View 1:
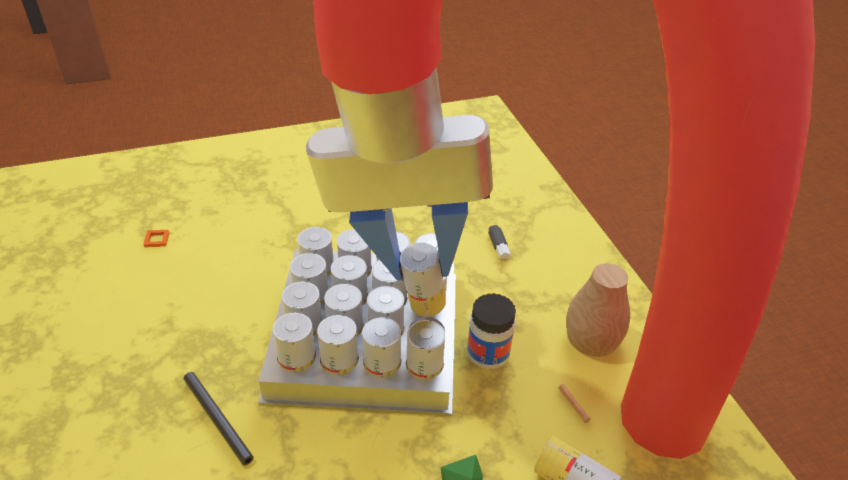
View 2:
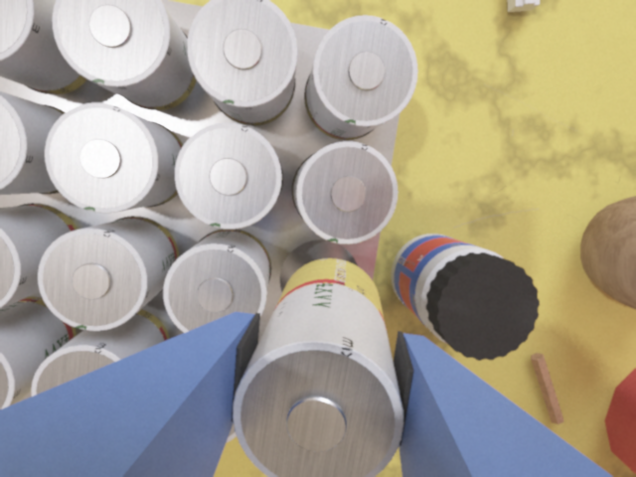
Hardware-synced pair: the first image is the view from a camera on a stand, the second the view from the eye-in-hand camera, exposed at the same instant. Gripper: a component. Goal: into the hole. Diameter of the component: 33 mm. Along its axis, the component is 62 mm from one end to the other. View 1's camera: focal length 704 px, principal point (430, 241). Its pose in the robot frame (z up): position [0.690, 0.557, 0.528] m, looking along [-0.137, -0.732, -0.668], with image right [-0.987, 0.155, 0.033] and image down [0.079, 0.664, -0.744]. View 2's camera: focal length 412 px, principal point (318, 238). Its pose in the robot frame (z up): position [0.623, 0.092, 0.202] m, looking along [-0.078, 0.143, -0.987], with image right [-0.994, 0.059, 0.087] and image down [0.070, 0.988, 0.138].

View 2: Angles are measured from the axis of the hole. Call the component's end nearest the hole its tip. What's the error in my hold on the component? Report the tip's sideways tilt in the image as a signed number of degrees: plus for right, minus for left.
9°

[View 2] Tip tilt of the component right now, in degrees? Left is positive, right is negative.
-9°

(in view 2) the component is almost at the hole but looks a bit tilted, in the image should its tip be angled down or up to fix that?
its tip should be angled down.

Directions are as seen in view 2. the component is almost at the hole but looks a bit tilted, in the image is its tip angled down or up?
its tip is angled up.
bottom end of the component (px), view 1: (428, 302)
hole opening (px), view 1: (427, 330)
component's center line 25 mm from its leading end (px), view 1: (424, 284)
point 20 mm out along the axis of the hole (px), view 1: (427, 316)
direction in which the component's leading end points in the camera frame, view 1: [0.12, 0.68, 0.72]
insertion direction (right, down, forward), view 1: [-0.03, 0.74, 0.67]
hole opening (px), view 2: (320, 279)
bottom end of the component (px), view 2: (330, 305)
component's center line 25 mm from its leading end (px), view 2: (326, 338)
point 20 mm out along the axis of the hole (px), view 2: (324, 291)
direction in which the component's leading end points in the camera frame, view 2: [0.07, -0.20, 0.98]
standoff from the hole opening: 38 mm
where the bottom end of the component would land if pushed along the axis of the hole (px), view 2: (320, 279)
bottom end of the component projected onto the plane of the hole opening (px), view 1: (427, 330)
